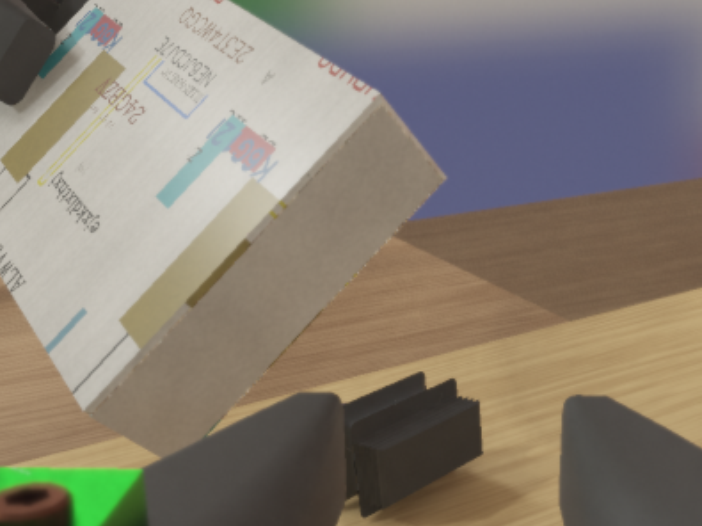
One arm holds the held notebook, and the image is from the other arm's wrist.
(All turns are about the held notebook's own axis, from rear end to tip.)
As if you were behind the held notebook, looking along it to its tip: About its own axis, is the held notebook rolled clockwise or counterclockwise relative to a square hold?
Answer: Counterclockwise
